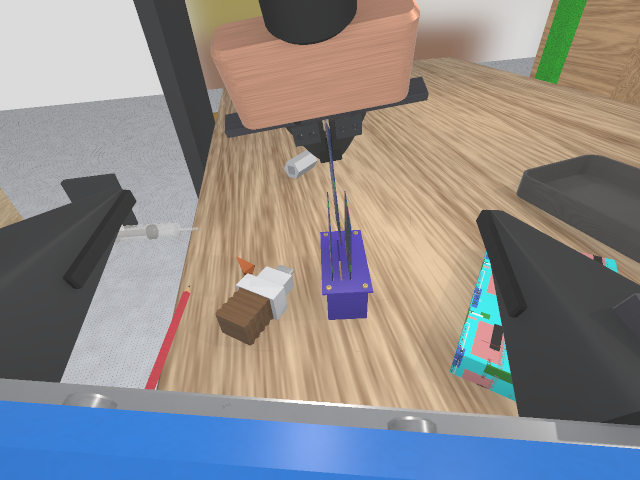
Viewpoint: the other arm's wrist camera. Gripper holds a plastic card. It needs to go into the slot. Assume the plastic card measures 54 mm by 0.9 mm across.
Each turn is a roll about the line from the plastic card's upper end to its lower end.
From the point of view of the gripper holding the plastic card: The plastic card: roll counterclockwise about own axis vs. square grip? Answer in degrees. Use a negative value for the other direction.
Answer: 0.6
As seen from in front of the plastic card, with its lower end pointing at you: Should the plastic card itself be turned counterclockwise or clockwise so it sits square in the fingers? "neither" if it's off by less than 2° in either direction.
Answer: neither
